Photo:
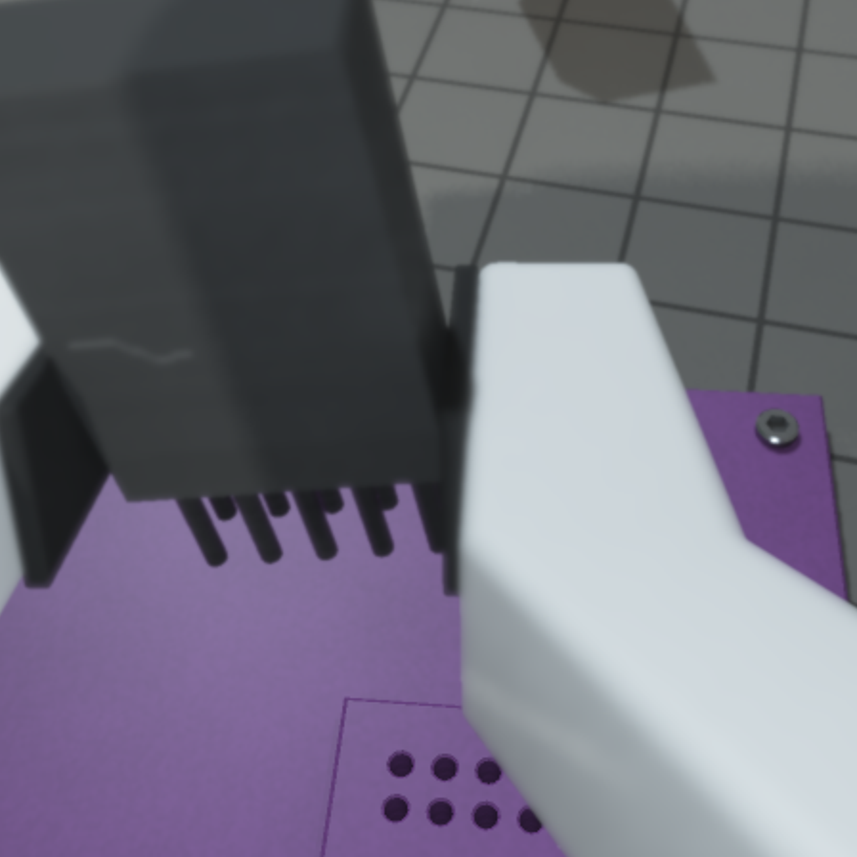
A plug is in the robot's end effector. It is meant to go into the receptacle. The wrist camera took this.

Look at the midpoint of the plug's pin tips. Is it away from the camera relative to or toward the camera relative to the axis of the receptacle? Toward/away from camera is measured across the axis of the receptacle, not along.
away
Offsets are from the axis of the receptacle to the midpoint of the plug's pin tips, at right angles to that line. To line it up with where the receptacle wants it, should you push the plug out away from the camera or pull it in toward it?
Pull in
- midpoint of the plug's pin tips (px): (330,528)
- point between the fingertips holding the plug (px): (292,343)
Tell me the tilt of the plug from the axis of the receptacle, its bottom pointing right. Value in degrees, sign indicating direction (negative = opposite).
+6
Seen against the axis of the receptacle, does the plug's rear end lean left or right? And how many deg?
left, 6°
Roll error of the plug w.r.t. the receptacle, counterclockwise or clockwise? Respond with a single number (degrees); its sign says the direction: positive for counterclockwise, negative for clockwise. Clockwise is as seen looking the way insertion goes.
+3
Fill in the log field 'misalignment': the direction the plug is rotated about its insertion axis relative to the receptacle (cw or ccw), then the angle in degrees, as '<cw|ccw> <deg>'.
ccw 3
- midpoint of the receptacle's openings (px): (487,793)
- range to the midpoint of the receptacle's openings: 10.5 cm
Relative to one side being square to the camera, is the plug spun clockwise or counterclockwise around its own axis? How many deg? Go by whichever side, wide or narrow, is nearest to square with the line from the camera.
clockwise, 23°
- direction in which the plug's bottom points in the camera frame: [0.17, 0.71, 0.68]
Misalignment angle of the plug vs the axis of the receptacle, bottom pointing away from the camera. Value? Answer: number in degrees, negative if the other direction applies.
-6
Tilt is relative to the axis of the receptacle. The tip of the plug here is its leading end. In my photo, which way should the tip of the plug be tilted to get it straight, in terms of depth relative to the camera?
Away from the camera
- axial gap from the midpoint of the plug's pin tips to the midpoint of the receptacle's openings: 31.3 mm
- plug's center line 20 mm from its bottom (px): (241,292)
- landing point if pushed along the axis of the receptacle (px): (372,733)
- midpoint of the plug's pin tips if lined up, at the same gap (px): (479,597)
